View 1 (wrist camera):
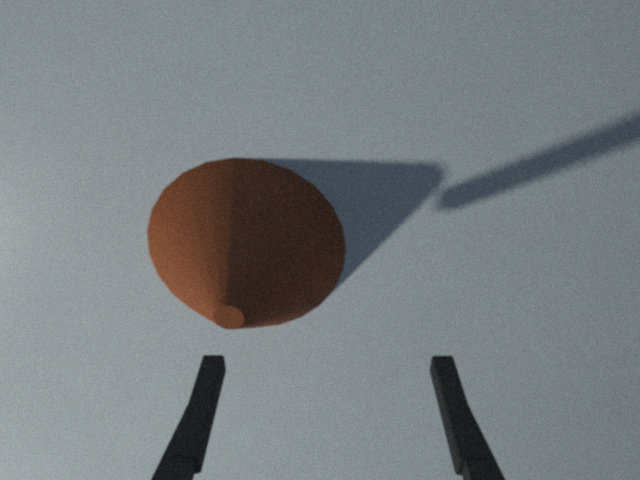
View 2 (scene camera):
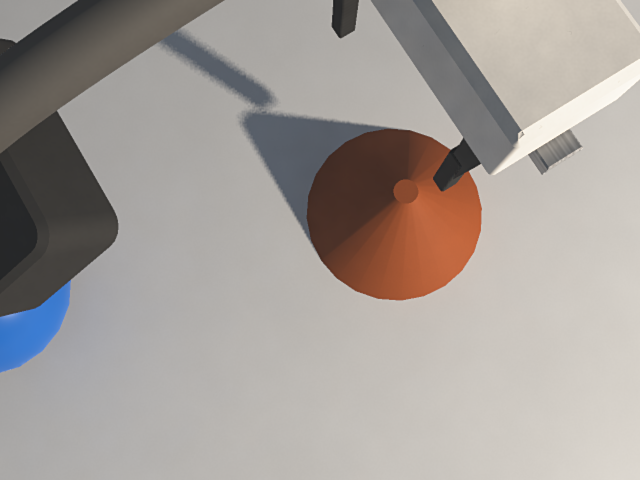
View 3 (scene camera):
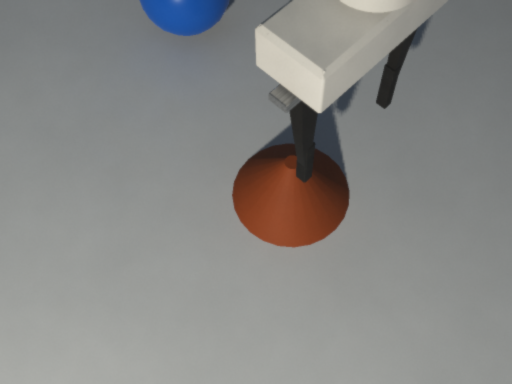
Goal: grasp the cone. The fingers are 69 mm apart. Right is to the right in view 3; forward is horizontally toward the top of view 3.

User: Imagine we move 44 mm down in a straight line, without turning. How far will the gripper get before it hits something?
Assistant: About 15 mm
